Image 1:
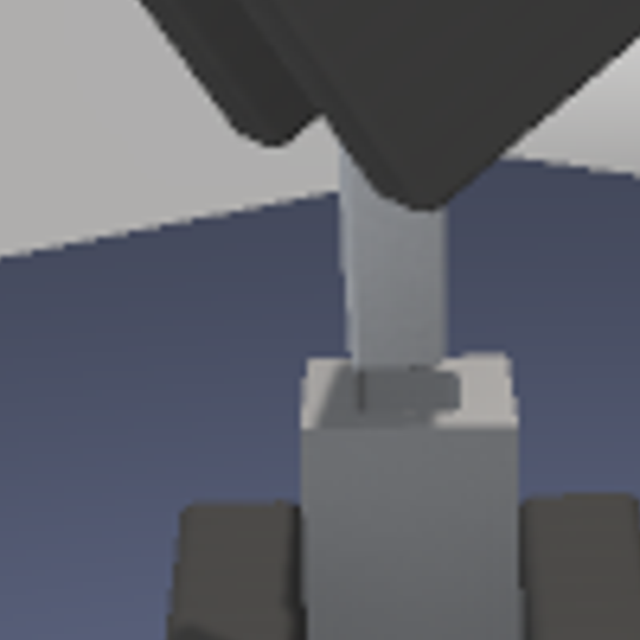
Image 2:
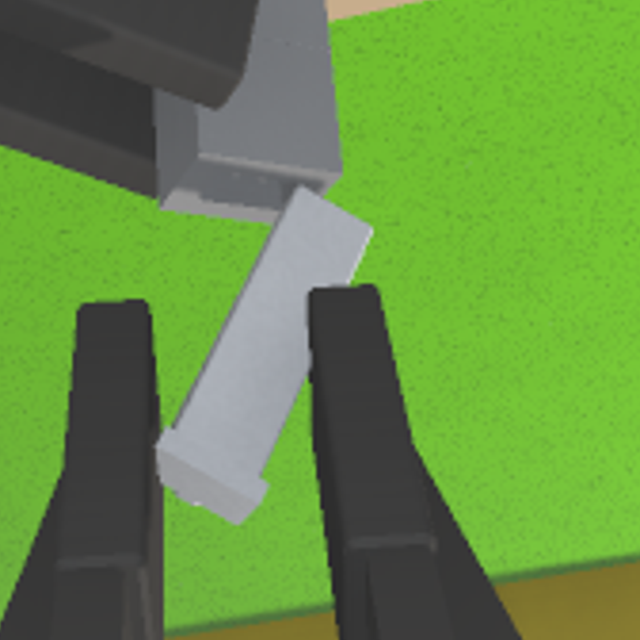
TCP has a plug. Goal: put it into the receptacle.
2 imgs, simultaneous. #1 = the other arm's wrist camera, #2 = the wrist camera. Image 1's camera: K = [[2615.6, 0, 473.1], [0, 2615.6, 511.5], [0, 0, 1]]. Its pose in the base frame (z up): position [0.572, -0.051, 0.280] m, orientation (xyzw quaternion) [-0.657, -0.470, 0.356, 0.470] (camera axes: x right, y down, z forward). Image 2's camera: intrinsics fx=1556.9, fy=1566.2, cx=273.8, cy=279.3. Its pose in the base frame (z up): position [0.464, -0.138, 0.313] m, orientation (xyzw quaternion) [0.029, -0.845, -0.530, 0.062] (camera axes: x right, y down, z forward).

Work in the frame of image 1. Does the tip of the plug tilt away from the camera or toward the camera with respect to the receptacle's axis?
Away
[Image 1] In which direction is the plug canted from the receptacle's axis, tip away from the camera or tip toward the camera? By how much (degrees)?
Away, 28°
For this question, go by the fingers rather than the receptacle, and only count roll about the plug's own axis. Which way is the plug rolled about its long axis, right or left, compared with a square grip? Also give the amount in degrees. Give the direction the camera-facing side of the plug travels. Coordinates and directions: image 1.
Left, 22°
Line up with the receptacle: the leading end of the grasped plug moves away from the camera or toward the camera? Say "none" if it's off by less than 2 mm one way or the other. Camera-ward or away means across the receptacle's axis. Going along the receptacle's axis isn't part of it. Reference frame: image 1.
Toward
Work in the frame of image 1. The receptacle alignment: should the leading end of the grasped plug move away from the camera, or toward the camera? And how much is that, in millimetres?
Toward, 7.3 mm
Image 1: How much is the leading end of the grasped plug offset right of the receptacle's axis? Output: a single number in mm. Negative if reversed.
-0.6
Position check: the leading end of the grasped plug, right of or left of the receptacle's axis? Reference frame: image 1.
Left
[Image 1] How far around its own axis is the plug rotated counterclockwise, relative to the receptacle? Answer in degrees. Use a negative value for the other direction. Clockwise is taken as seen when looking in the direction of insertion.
3
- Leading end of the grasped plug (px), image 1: [394, 320]
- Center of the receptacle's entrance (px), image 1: [408, 390]
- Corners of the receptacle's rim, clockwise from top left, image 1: [357, 371], [458, 369], [462, 411], [354, 413]
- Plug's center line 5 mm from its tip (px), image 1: [392, 249]
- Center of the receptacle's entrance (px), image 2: [250, 191]
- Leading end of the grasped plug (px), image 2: [328, 217]
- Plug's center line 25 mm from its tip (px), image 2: [221, 438]
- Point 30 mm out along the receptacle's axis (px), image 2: [273, 514]
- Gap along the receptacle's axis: 2.0 mm
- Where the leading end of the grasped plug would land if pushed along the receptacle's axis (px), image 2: [326, 198]
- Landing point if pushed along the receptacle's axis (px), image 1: [395, 356]
